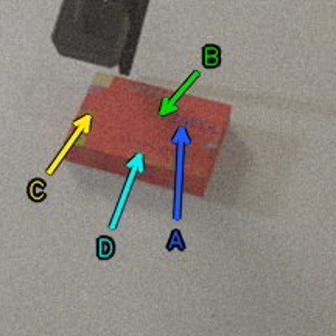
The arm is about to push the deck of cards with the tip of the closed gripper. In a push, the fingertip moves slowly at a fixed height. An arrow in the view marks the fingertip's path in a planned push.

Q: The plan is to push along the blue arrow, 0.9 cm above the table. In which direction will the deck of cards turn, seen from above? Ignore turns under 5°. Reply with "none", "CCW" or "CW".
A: CCW
